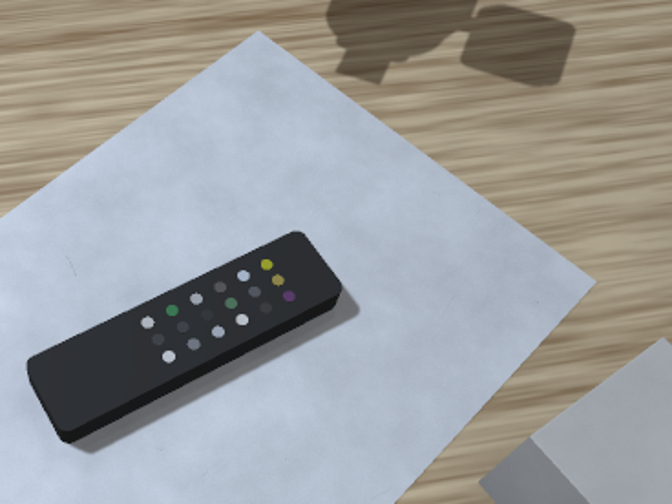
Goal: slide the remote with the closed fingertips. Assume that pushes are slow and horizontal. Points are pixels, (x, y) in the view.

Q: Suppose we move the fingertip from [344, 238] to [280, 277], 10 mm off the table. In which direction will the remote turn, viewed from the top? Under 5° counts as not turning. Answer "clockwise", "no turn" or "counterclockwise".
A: no turn
